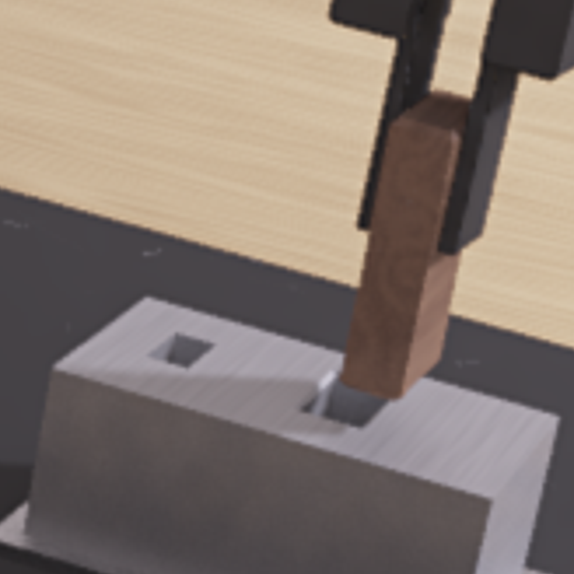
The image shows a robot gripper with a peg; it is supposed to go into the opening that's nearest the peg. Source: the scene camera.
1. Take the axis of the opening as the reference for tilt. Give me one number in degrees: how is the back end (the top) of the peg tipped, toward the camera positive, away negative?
+3°
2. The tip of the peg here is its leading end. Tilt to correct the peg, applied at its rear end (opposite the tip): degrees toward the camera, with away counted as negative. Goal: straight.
-3°
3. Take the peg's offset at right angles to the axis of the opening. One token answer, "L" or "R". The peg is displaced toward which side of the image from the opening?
R
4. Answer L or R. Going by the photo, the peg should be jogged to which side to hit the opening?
L
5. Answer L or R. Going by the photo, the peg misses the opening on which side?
R
